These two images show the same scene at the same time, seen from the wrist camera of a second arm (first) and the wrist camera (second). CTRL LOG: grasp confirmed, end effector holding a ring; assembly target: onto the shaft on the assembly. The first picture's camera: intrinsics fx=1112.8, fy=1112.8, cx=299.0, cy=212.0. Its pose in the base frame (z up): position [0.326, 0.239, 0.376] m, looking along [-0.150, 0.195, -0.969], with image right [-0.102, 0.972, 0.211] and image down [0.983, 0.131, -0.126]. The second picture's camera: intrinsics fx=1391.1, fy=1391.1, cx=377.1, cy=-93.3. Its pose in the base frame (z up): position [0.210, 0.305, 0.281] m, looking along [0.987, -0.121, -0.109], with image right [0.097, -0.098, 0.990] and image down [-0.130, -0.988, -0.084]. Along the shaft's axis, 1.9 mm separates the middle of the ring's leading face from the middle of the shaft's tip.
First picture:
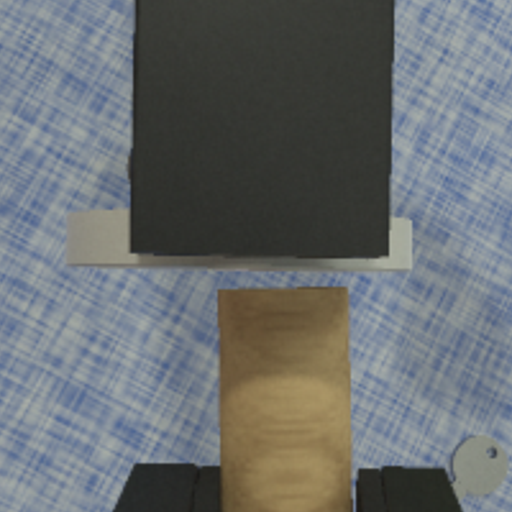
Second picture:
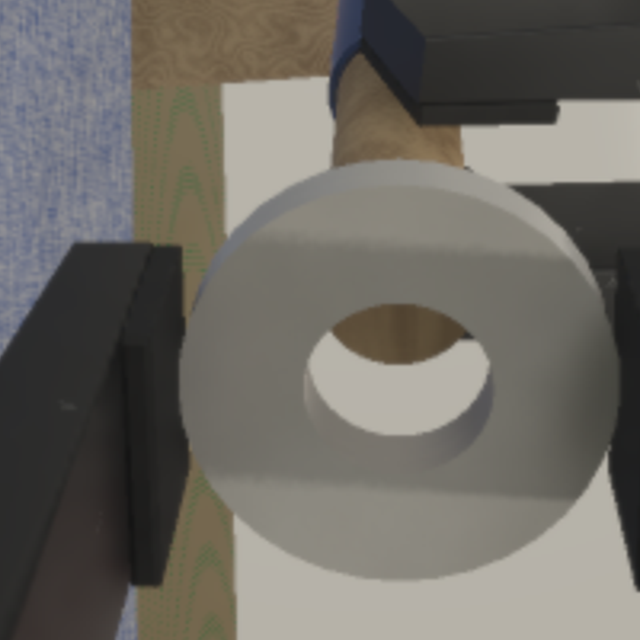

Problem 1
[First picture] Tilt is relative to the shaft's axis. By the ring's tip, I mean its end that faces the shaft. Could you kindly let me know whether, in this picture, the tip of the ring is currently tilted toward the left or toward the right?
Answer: The tip is tilted toward the left.
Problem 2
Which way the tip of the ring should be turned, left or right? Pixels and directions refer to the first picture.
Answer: It should be turned to the right.
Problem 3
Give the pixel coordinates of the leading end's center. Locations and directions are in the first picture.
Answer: [239, 270]
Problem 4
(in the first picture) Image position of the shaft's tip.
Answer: [283, 288]
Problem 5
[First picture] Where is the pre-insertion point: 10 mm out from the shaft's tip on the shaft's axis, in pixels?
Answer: [281, 187]
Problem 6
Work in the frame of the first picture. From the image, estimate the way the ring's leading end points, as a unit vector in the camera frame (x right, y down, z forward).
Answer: [-0.02, 1.00, -0.06]
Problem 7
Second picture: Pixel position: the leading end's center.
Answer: [398, 354]
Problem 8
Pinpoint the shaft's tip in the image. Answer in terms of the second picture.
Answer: [398, 294]
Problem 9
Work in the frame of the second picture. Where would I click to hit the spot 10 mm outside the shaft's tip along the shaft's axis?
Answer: [398, 366]
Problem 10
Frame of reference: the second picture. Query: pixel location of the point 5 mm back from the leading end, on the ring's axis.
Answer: [398, 390]
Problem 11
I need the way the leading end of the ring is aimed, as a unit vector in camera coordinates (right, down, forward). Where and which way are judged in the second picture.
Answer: [0.02, -0.23, 0.97]
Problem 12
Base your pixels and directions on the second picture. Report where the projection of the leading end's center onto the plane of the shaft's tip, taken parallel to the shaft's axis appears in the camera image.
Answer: [398, 341]
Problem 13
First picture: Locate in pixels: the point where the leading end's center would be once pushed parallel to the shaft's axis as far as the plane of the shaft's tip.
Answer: [240, 289]
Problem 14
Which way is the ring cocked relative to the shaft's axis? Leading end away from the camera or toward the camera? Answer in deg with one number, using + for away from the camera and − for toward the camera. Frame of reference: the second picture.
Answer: 2
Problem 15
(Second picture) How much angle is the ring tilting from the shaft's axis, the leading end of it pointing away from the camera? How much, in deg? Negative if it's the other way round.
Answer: 2
